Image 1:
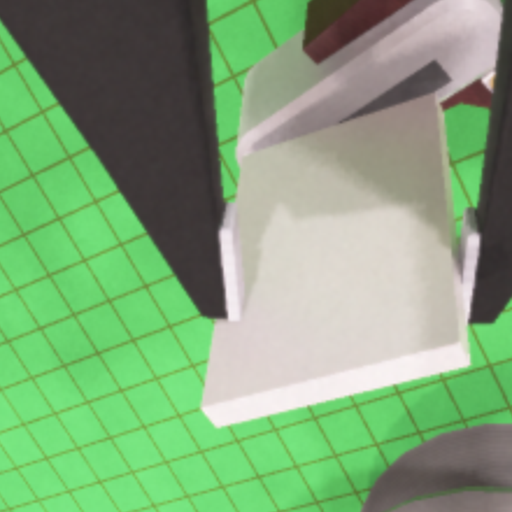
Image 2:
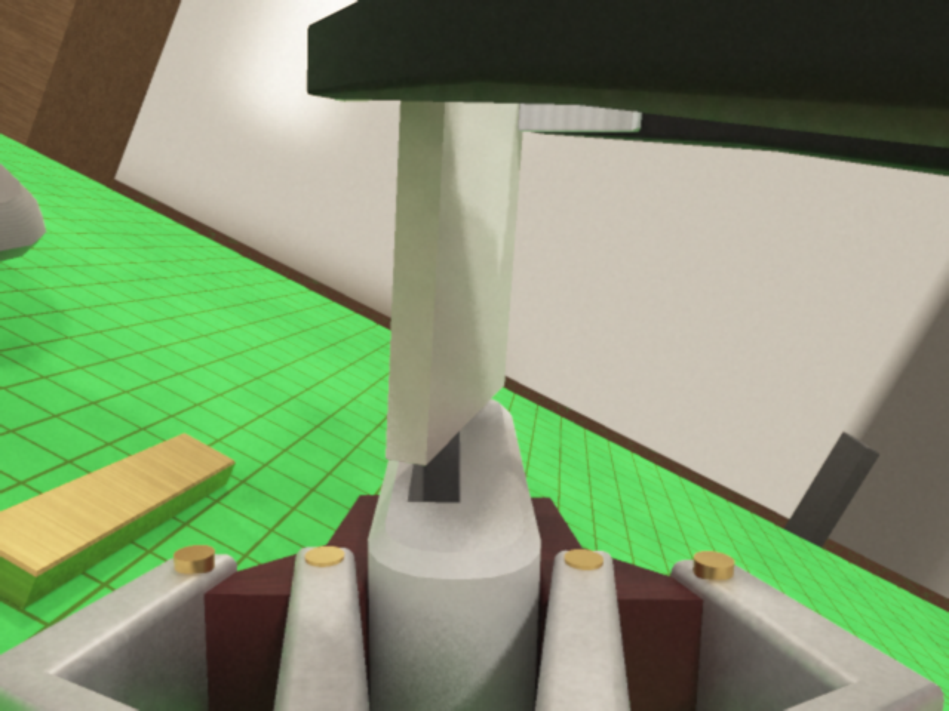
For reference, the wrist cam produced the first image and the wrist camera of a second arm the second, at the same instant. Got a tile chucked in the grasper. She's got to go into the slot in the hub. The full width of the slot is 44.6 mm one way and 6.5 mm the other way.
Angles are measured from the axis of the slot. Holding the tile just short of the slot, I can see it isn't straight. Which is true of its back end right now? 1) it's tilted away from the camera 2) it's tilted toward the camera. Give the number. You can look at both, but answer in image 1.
2

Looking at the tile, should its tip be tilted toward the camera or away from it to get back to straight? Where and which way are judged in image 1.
toward

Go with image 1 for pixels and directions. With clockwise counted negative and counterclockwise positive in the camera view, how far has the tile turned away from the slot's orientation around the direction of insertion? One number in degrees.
-16°

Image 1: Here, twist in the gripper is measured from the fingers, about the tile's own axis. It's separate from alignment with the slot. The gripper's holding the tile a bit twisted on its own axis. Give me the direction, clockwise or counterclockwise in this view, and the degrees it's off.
Counterclockwise, 23°
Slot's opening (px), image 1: x=357, y=126
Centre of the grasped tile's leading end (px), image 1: x=341, y=134
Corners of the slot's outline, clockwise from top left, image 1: x=269, y=168, x=435, y=59, x=453, y=80, x=288, y=185
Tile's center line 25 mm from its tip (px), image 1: x=338, y=209
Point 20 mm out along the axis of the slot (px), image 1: x=359, y=186
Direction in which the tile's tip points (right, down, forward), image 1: [0.01, -0.69, 0.73]
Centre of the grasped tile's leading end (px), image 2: x=454, y=417
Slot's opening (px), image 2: x=438, y=442
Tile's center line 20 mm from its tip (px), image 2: x=462, y=287
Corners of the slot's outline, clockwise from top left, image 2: x=423, y=401, x=459, y=401, x=460, y=502, x=407, y=502
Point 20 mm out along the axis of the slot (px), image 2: x=439, y=311
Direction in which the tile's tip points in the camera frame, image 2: [-0.06, 0.98, 0.21]
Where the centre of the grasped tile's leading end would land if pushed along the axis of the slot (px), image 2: x=454, y=437
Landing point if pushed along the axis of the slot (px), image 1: x=341, y=125

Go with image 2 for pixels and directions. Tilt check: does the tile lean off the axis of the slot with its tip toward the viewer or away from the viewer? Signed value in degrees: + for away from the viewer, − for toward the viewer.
0
